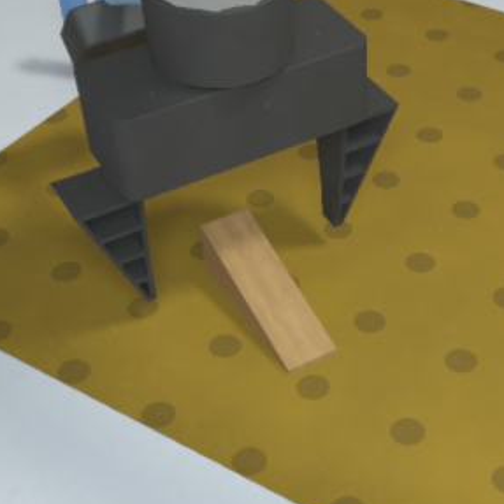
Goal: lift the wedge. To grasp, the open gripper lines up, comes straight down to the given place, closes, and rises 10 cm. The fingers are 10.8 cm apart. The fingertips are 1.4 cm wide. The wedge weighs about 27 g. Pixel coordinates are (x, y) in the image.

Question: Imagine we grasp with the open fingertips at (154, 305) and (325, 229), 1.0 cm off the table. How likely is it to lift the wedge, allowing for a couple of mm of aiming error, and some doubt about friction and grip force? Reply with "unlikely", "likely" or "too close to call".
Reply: likely
